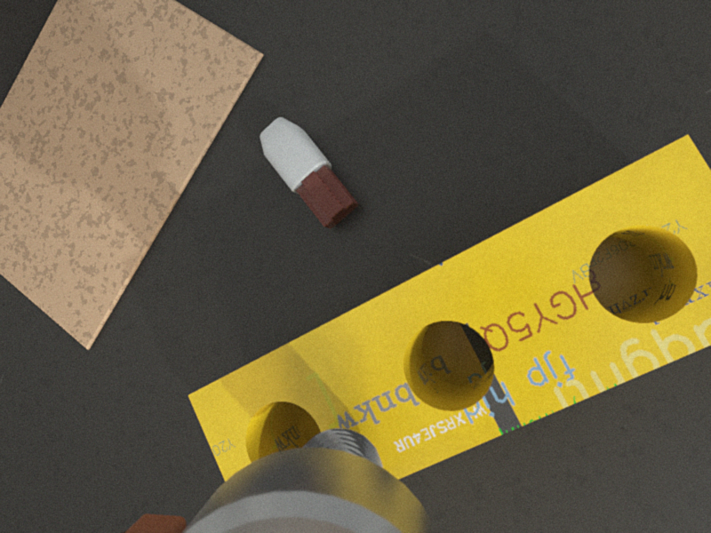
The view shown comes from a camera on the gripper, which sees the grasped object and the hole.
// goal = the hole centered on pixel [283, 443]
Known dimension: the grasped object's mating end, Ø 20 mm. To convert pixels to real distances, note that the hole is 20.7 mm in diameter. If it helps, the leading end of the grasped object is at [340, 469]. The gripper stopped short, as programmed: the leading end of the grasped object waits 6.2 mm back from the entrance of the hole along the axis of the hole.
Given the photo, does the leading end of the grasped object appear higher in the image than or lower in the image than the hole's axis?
lower
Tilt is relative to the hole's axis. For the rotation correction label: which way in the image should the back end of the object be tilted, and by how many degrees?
Left, 12.1°
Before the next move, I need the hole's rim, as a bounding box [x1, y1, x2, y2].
[245, 401, 322, 485]
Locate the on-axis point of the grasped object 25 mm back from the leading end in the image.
[328, 518]
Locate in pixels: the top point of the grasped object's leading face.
[340, 429]
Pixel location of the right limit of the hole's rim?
[323, 446]
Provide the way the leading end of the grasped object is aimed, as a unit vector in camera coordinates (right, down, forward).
[0.05, 0.03, 1.00]
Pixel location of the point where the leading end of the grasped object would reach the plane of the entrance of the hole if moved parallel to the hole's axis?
[347, 460]
